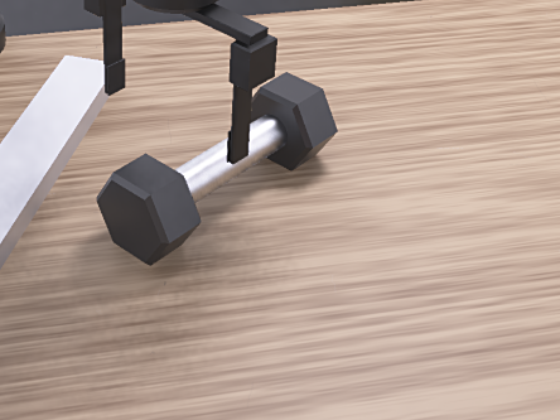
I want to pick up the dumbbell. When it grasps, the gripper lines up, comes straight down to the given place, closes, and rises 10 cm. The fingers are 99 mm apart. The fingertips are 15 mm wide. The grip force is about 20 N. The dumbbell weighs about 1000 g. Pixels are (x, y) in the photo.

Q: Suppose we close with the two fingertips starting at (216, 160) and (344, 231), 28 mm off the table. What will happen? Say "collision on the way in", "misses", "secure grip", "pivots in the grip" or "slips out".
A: collision on the way in
